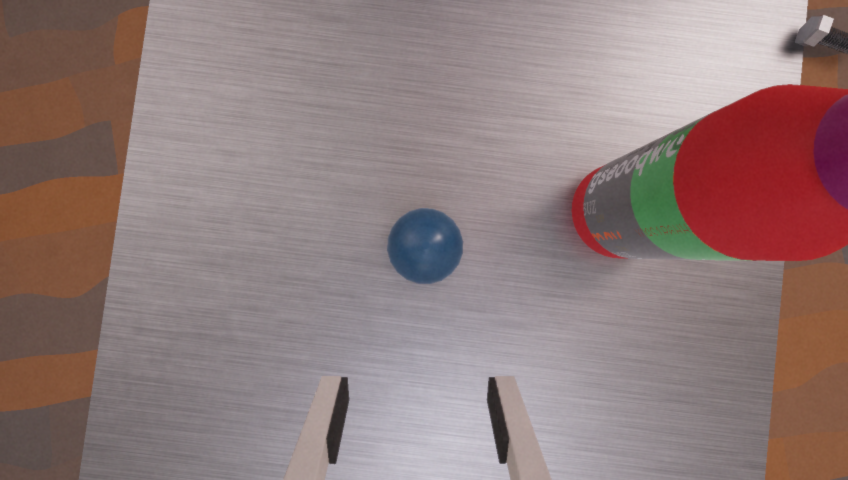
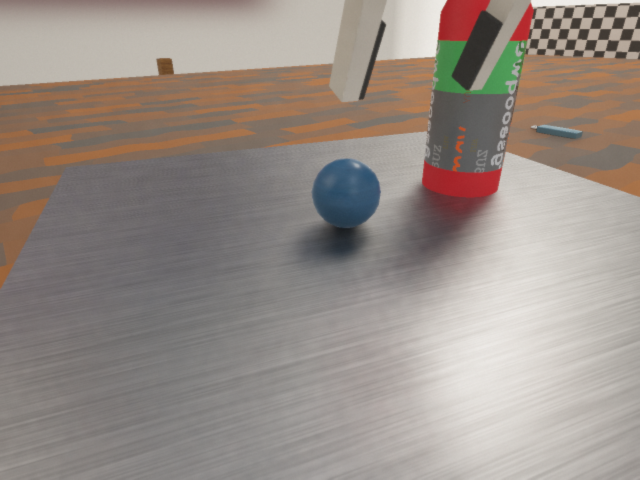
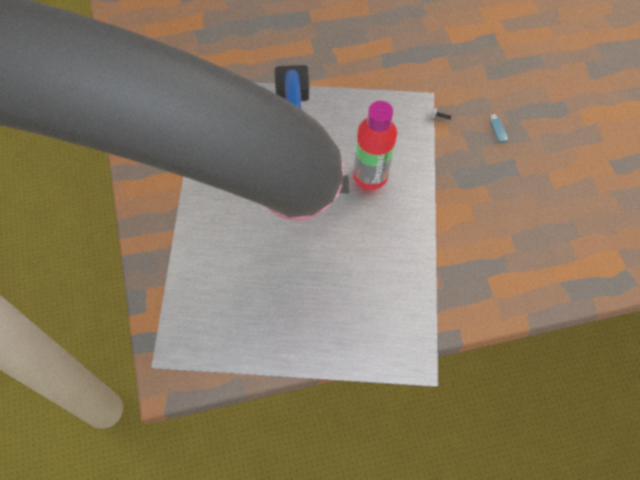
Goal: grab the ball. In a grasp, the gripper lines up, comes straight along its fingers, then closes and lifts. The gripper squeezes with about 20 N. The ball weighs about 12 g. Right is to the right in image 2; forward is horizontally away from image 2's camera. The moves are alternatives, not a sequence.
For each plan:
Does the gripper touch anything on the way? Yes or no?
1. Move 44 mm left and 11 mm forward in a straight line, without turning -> No
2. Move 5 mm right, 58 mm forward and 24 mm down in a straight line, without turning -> No
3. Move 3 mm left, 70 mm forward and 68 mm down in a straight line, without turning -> Yes
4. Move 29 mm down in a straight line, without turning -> No
